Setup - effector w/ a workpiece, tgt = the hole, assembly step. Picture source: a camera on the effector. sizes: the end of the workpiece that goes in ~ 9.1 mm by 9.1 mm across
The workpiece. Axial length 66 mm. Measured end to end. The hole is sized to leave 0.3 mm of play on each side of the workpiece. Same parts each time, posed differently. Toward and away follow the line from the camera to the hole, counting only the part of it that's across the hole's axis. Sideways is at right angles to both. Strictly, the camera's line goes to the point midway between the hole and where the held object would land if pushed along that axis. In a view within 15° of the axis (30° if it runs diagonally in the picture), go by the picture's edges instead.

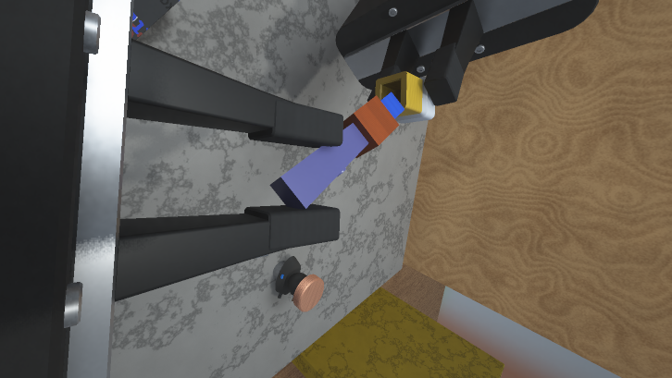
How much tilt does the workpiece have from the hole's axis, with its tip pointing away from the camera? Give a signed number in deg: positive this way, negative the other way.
20

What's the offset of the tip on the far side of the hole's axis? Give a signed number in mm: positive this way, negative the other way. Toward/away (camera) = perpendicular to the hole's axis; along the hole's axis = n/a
-5.4

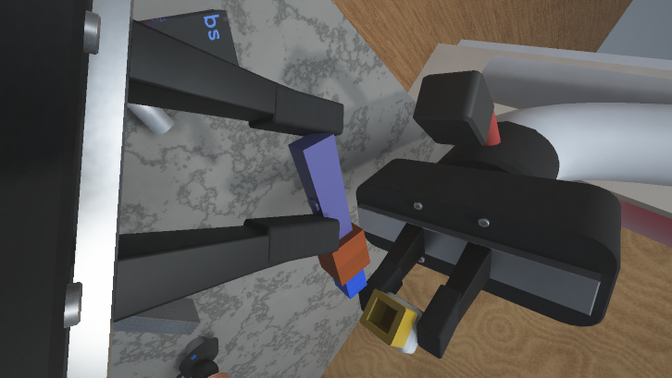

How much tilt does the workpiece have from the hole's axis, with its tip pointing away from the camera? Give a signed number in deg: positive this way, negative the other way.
8

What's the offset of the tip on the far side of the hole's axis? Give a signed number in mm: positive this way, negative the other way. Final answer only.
7.1
